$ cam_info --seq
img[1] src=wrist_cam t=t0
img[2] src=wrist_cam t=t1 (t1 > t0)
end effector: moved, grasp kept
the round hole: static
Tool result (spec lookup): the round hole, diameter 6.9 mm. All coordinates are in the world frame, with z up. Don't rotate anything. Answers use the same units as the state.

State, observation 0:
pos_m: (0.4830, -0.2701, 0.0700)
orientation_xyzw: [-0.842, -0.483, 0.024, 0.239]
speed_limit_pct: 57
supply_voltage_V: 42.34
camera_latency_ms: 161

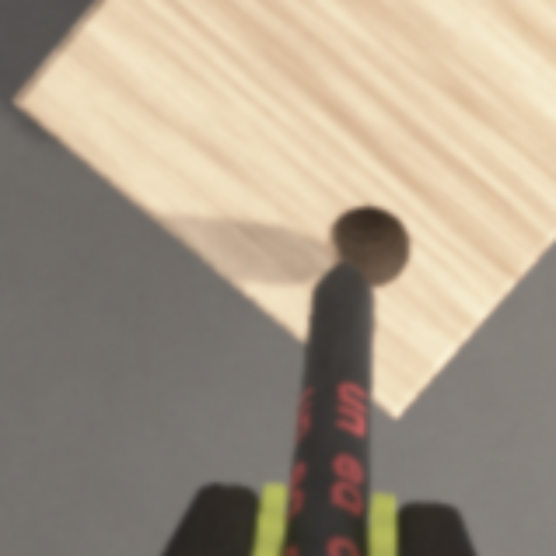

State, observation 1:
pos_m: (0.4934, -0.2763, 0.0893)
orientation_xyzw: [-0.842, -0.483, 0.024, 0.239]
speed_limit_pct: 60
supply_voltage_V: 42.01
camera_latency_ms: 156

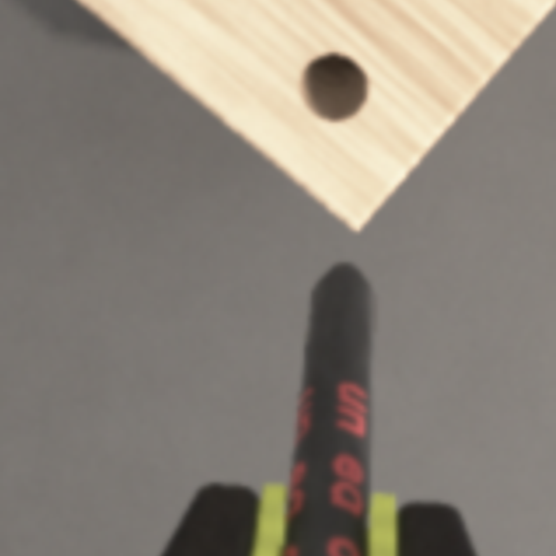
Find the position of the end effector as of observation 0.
(0.4830, -0.2701, 0.0700)
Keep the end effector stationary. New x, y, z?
(0.4934, -0.2763, 0.0893)
